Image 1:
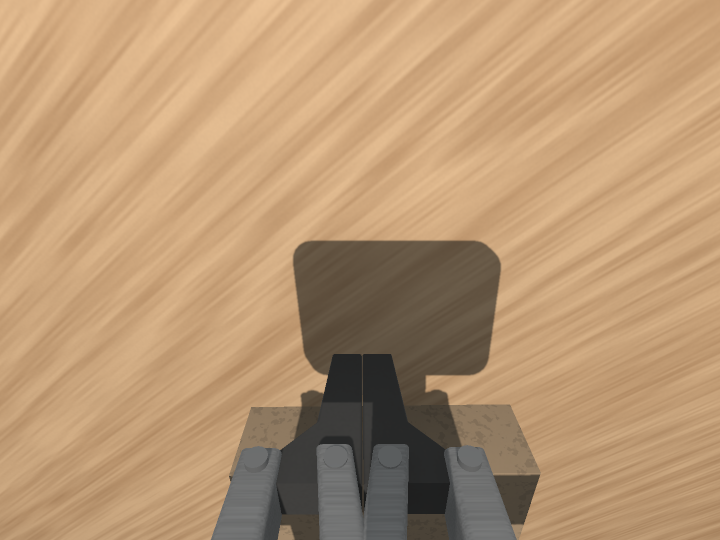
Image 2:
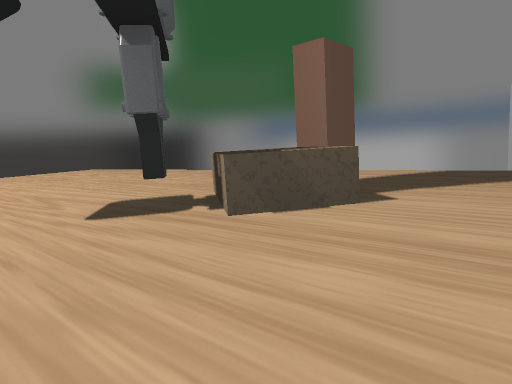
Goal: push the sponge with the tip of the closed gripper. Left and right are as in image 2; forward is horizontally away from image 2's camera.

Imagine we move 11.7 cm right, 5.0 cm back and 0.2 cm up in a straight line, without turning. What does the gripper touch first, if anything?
The sponge
